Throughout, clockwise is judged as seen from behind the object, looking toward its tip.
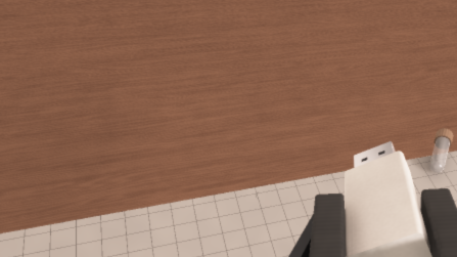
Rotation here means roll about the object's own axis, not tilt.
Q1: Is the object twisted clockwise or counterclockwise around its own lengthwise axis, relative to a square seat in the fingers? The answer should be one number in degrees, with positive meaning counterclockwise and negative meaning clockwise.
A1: 20.2
